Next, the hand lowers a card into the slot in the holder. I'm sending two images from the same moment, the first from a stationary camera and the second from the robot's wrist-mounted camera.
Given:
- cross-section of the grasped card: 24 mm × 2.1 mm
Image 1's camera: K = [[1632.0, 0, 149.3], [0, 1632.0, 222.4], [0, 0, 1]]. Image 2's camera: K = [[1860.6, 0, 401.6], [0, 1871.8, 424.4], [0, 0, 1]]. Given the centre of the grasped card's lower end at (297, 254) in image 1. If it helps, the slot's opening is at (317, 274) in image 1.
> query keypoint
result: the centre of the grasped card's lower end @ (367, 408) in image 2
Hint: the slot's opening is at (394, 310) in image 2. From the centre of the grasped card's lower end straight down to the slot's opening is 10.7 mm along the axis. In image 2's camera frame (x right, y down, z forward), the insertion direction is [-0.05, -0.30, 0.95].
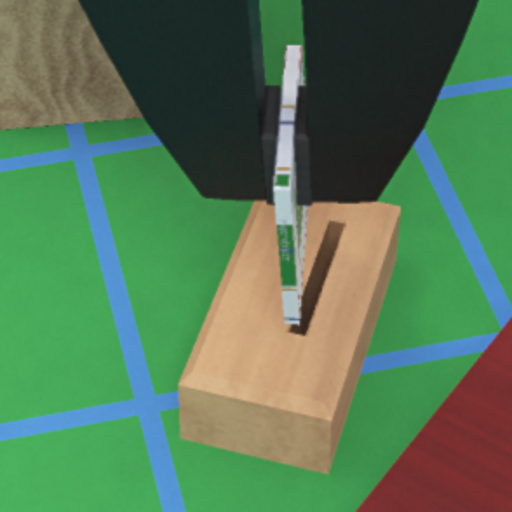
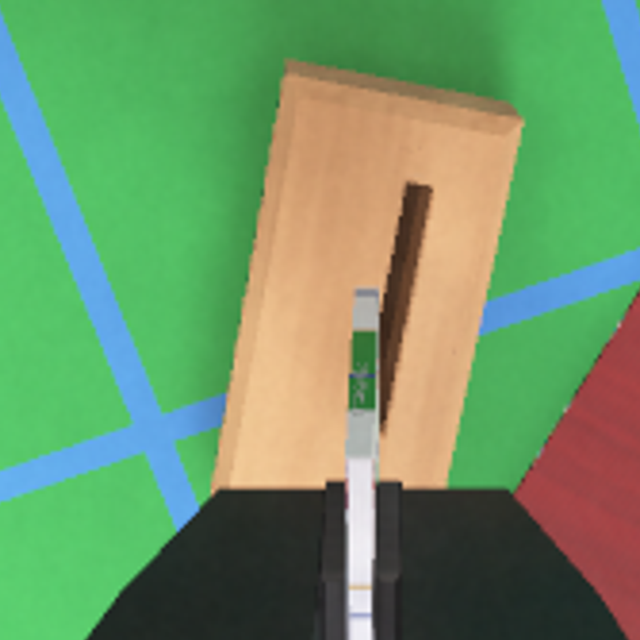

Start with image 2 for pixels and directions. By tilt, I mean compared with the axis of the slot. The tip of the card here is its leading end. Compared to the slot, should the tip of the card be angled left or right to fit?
Left.
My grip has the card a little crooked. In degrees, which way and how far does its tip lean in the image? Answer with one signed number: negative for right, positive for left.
-2.8°
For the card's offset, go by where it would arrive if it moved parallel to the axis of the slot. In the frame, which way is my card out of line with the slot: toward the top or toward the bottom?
bottom
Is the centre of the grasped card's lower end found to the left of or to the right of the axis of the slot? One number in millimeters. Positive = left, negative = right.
3
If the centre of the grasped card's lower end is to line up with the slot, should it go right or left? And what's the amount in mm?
Right, 3 mm
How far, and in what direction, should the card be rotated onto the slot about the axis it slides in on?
11.4 degrees clockwise
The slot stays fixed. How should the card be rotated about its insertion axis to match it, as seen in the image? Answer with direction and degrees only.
clockwise 11.4 degrees
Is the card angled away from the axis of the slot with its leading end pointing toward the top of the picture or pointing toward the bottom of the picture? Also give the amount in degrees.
Up, 9.8°
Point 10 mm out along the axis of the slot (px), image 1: (320, 228)
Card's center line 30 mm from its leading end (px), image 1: (288, 123)
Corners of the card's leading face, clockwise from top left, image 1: (295, 188), (309, 188), (299, 325), (284, 324)
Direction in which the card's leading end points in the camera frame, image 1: [0.11, 0.58, 0.80]
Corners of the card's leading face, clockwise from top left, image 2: (354, 286), (378, 286), (380, 523), (357, 523)
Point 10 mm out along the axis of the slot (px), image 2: (399, 337)
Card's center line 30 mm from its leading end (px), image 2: (361, 585)
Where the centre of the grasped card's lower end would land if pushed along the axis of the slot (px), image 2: (364, 376)
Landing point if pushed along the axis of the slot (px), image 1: (295, 304)
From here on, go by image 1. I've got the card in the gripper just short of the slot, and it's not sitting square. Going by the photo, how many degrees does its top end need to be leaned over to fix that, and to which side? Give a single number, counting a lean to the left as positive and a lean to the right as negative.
-3.1°
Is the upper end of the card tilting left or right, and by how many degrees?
Left, 3.1 degrees
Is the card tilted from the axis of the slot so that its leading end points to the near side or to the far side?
Far side
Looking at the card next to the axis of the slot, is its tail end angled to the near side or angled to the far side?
Near side
